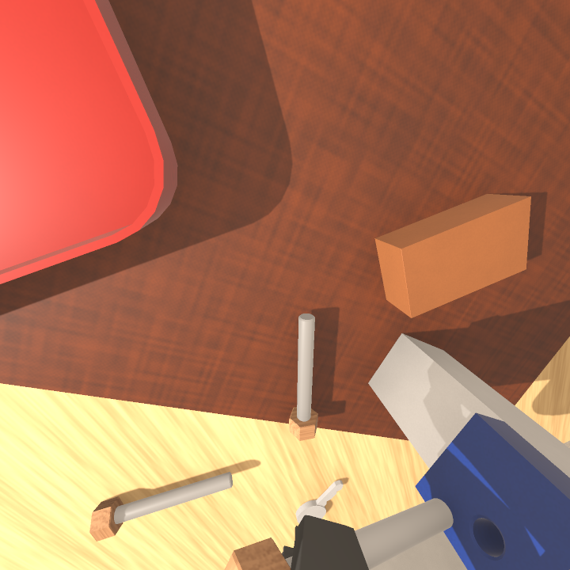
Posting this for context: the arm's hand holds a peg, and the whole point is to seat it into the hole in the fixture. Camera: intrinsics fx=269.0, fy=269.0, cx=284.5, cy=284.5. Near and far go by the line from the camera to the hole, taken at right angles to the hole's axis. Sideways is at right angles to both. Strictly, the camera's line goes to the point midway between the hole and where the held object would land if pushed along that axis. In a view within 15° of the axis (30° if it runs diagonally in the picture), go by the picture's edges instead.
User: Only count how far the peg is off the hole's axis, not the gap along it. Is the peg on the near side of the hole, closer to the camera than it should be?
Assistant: No
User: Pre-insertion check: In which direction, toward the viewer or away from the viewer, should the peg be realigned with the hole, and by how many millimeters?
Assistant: Toward the viewer, 12 mm
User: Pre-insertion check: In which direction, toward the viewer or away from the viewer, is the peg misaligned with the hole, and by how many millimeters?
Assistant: Away from the viewer, 12 mm
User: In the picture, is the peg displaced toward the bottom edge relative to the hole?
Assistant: No
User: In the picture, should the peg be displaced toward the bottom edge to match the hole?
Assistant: Yes
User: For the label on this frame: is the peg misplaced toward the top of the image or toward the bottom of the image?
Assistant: Top
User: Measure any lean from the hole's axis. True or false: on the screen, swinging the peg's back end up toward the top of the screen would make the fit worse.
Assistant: False
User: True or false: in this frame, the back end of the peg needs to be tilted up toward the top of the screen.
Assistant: True
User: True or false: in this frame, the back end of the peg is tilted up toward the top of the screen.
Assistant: False
